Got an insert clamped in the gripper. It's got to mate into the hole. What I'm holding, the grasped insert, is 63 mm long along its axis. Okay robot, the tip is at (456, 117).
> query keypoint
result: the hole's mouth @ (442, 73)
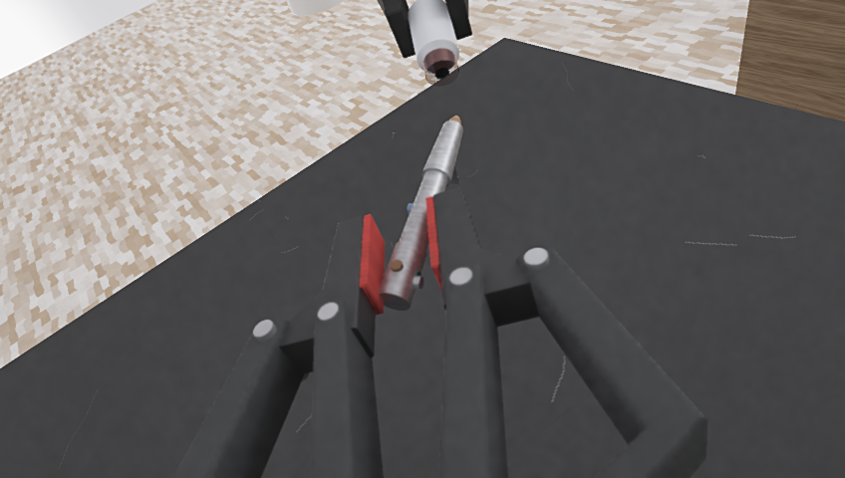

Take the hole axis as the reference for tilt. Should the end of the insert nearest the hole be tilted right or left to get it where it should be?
left

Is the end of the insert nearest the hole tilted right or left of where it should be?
right

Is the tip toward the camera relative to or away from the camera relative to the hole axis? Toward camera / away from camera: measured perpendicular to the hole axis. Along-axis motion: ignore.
Away

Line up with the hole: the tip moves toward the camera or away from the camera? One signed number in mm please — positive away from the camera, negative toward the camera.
-0.9

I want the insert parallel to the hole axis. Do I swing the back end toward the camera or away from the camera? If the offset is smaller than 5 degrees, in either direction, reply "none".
Away

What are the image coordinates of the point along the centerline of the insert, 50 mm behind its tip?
(409, 255)

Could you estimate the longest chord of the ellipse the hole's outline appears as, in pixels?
14 px

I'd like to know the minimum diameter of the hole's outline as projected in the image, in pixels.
10 px

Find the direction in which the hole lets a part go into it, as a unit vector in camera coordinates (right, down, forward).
[-0.15, -0.87, 0.47]

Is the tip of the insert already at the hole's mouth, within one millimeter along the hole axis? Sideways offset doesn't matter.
No

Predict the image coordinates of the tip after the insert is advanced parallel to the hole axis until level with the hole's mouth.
(446, 74)
